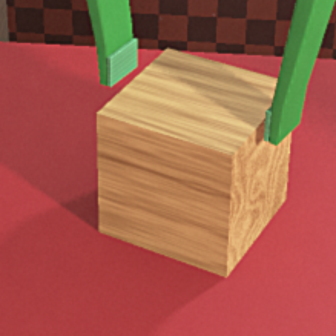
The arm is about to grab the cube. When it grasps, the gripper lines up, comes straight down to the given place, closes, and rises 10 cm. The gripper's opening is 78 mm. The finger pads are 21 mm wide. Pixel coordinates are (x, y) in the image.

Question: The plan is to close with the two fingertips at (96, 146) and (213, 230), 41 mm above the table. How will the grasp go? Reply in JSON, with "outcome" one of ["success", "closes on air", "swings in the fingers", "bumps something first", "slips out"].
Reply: {"outcome": "slips out"}
